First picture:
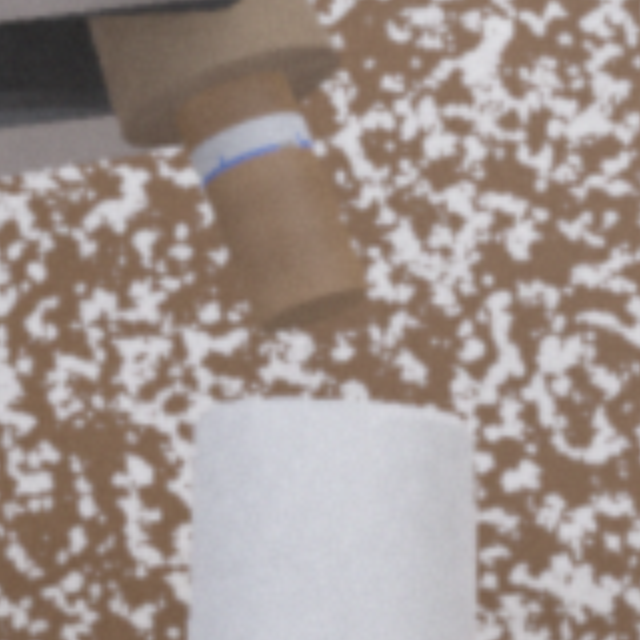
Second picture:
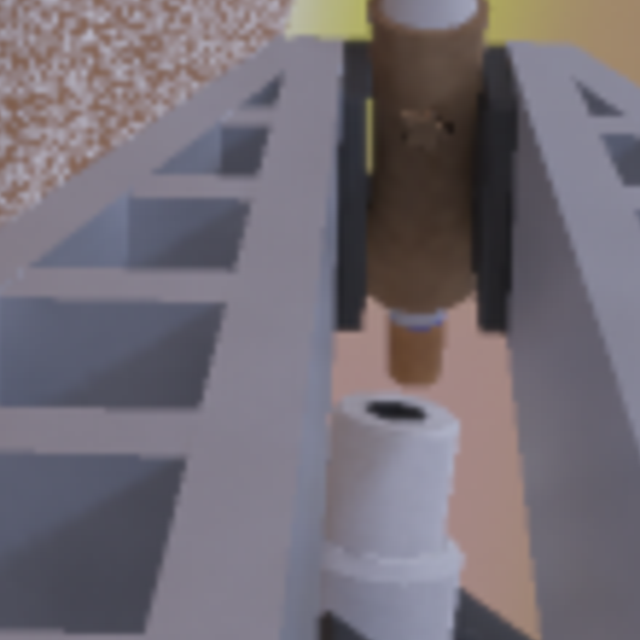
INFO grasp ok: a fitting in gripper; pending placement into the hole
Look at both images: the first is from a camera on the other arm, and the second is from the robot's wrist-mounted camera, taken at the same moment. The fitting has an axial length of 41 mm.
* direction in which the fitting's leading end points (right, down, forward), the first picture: [0.28, 0.88, -0.38]
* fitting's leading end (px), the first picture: (314, 311)

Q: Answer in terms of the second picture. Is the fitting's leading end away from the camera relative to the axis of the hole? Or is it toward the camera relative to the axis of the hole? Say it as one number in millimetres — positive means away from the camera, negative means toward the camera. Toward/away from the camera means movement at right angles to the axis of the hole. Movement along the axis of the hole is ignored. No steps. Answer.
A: -0.7

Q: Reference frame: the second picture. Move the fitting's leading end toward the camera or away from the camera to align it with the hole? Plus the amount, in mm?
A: 0.7 mm away
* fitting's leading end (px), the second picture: (414, 370)
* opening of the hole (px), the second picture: (396, 411)
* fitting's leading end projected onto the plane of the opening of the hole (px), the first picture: (313, 411)
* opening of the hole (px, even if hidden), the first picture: (332, 415)

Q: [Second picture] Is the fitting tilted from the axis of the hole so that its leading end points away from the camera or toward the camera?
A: away

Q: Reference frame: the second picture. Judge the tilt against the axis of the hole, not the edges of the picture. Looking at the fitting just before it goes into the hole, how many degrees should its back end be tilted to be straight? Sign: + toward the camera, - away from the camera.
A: -21.4°
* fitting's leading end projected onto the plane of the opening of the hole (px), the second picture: (407, 416)
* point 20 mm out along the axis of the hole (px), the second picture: (436, 123)
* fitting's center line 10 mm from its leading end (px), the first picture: (205, 34)
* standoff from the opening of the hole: 3.2 mm

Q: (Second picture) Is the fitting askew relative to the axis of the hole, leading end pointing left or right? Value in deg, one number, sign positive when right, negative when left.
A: 4.6

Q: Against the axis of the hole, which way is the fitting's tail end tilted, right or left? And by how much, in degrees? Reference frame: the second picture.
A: 4.6 degrees left

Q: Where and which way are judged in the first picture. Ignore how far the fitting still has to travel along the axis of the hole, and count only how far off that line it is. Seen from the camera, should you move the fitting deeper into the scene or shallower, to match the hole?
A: Deeper
